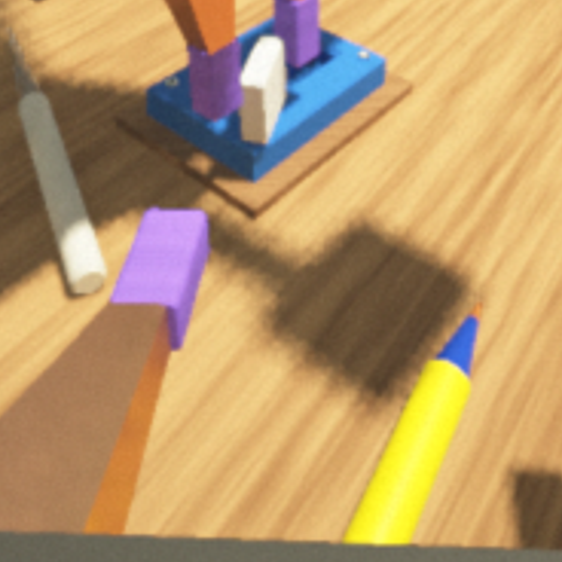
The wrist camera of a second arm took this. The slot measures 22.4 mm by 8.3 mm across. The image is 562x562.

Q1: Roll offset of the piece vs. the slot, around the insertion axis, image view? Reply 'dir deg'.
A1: ccw 28
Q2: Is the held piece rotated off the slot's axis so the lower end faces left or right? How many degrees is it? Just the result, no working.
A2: 4° right
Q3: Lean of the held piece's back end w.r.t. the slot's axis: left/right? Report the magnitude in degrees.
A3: 4° left
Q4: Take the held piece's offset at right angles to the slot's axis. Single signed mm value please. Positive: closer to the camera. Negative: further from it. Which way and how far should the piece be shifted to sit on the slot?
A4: -32
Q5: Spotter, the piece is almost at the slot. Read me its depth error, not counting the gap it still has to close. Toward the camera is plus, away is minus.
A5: +32 mm
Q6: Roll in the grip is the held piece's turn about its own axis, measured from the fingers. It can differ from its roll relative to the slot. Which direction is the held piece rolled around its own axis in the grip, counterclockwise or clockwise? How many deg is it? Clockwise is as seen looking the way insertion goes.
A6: 28° counterclockwise
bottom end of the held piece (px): [265, 118]
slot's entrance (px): [304, 61]
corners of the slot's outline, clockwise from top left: [270, 71], [316, 42], [336, 52], [290, 82]
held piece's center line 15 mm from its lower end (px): [262, 75]
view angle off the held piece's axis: 49°
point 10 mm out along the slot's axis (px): [305, 35]
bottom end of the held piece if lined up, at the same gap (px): [304, 54]
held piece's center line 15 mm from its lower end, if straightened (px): [266, 74]
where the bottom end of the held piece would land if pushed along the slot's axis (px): [265, 126]
